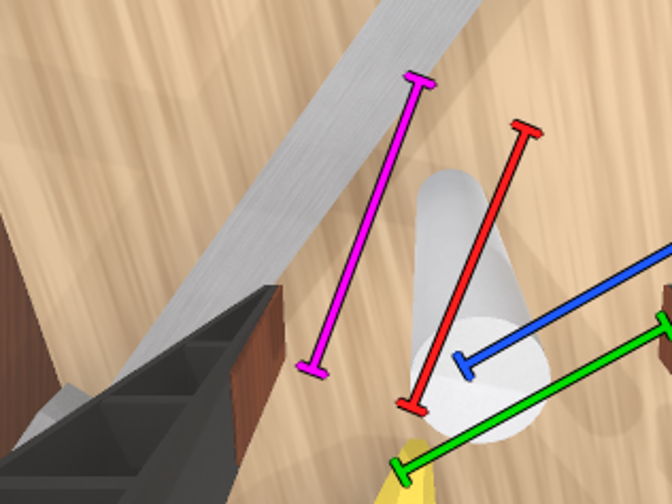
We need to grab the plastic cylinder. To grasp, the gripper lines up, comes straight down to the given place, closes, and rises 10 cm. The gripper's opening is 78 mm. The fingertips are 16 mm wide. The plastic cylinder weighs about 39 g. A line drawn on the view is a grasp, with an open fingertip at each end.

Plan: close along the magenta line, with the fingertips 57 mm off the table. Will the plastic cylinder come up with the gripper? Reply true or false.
false
